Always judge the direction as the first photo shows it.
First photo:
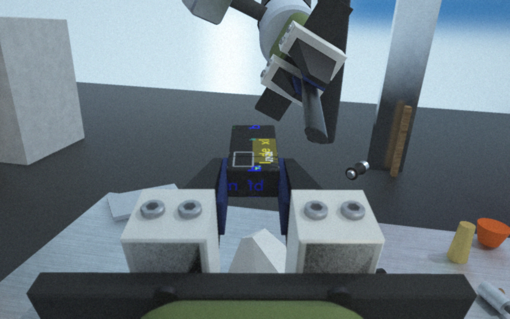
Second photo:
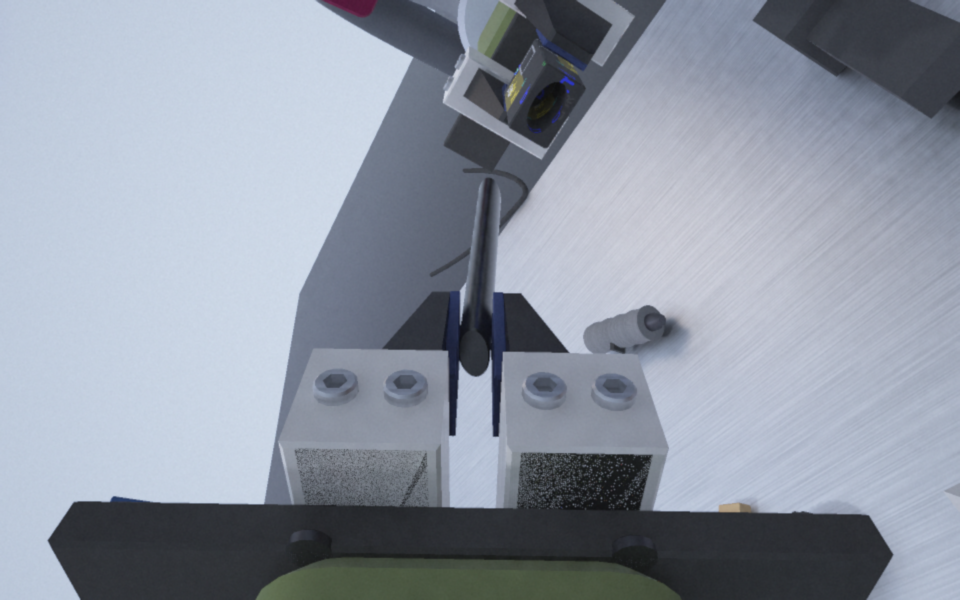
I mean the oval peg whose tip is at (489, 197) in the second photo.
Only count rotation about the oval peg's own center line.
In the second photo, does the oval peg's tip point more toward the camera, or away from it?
away
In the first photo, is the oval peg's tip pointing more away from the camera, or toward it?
toward
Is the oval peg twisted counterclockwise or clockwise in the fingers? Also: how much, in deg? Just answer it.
clockwise, 4.4°
